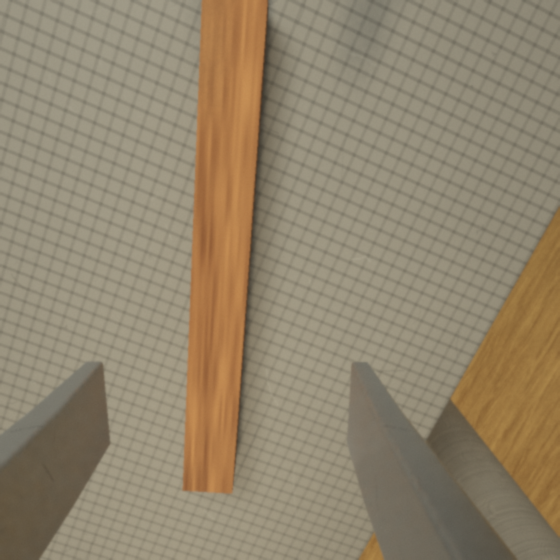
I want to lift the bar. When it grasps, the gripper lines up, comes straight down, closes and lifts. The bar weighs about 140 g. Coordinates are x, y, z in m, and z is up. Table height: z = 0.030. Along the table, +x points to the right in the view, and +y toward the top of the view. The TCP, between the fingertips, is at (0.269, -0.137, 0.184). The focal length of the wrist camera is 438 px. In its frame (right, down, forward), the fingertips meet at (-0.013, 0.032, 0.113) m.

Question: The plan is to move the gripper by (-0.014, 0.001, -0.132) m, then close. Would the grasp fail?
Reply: No.
